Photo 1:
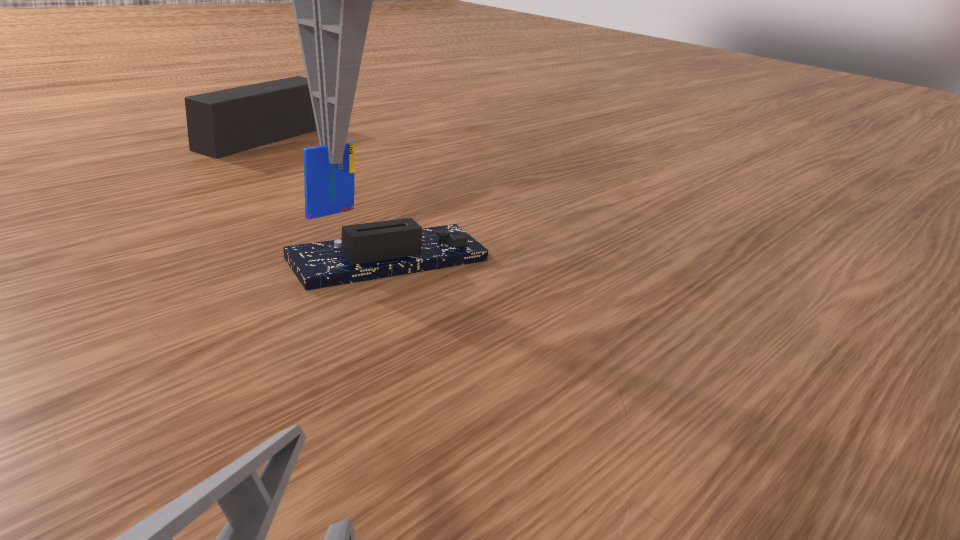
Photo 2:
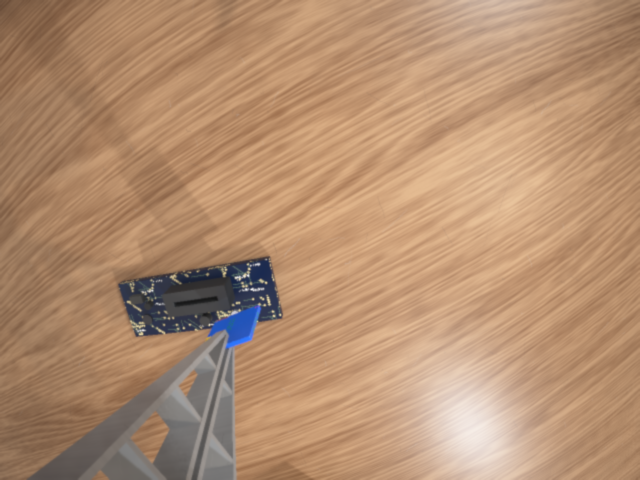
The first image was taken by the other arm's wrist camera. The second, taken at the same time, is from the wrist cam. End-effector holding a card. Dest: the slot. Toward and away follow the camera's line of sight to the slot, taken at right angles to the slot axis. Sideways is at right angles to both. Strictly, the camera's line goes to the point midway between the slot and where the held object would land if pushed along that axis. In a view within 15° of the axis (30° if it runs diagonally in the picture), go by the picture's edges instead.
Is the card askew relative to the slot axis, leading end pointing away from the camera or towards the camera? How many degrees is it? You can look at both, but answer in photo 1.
0°
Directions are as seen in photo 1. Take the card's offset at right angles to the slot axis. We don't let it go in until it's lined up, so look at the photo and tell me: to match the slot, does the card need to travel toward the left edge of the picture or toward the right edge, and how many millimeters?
Toward the right edge, 24 mm
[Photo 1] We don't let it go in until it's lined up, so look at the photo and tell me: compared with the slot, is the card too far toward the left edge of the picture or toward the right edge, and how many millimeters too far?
Toward the left edge, 24 mm
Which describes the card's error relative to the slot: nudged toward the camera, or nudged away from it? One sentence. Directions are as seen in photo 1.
It's nudged toward the camera.
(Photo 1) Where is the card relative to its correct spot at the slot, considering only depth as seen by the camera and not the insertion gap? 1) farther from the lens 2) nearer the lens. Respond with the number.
2
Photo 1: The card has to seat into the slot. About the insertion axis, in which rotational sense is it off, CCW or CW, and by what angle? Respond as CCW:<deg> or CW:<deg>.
CCW:12
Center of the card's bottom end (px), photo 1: (330, 214)
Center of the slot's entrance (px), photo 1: (382, 227)
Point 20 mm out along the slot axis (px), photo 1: (383, 186)
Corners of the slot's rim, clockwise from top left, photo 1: (356, 229), (405, 223), (407, 224), (358, 231)
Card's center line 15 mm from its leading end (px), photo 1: (329, 182)
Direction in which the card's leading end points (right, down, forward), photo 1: [-0.09, 0.89, 0.44]
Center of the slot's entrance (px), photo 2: (195, 302)
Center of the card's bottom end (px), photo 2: (237, 314)
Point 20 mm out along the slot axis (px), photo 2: (183, 318)
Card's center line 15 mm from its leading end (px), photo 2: (232, 328)
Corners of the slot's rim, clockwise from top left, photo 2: (173, 302), (216, 296), (217, 301), (174, 307)
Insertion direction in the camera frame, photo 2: [0.00, -0.22, 0.98]
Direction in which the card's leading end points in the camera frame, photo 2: [0.00, -0.22, 0.98]
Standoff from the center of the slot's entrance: 6 mm
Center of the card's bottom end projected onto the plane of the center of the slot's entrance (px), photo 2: (240, 309)
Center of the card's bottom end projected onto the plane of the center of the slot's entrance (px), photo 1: (330, 226)
